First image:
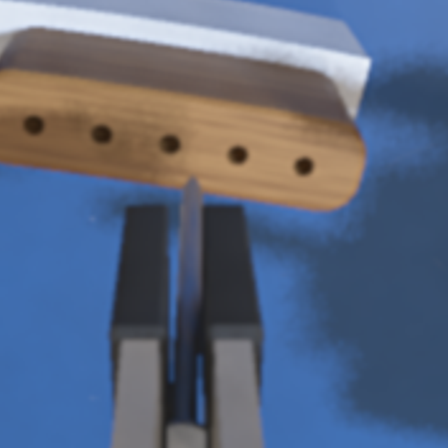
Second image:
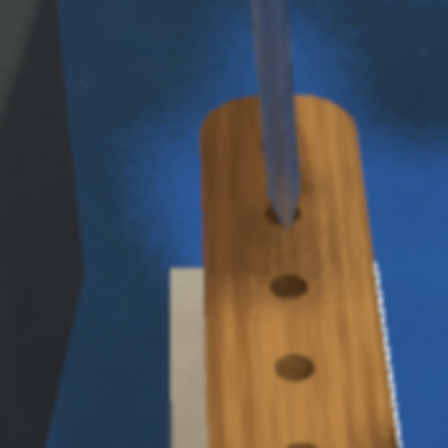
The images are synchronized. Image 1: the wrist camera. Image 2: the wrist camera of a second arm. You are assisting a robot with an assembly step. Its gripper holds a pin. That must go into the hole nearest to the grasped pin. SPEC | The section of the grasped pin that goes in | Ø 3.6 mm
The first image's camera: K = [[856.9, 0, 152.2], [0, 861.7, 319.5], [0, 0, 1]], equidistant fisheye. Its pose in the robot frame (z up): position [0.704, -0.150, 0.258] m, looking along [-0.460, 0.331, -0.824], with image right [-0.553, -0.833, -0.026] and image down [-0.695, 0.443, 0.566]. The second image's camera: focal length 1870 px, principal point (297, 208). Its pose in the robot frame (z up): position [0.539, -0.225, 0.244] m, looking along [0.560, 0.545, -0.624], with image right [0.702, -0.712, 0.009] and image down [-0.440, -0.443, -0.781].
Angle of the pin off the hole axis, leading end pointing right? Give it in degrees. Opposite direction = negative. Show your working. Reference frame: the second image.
Leading end at (287, 230)
20 mm back along its center line: (274, 73)
If it were straight, that would be at (288, 75)
The difference has a component of 13.2 px left
At about 10.03 px/mm, that's 13.2 / 10.03 = 1.3 mm
Its tail end leans asin(1.3 / 20) = 4° that way, so its leading end points right
Answer: 4

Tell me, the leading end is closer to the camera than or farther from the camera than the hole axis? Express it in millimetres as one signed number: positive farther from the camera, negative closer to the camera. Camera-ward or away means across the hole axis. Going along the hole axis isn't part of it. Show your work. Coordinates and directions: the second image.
The second image: leading end at (287, 230), hole at (288, 286)
The first image: leading end at (192, 175), hole at (170, 144)
Let g be the gap along the axis, d the offset away from the second image's camera, and s the offset to the right in the second image
s ≈ -0.2 mm
In the second image it looks 6.0 mm out along the axis: 0.75 g + 0.66 d = 6.0
In the first image it looks 4.2 mm across the axis (right is positive): -0.98 d + 0.2 s = 4.2
Solving: g = 11.8 mm, d = -4.3 mm
Answer: -4.3

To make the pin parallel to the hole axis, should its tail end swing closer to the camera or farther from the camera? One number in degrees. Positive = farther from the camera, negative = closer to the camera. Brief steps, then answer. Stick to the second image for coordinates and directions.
Leading end at (287, 230)
20 mm back along its center line: (274, 73)
If it were straight, that would be at (288, 75)
The difference has a component of 1.9 px farther from the camera
At about 5.7 px/mm, that's 1.9 / 5.7 = 0.3 mm
Its tail end leans asin(0.3 / 20) = 1° that way, so its leading end points closer to the camera
Answer: -1

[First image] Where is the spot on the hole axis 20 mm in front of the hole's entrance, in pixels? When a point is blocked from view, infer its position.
(169, 190)

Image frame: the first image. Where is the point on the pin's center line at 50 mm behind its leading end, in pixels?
(186, 359)

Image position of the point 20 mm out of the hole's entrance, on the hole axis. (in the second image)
(289, 143)

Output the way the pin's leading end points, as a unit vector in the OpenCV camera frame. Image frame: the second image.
[0.06, 0.79, 0.61]

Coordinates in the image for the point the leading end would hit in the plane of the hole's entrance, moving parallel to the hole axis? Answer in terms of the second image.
(286, 312)

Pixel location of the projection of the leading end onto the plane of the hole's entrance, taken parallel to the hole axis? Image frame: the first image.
(191, 150)
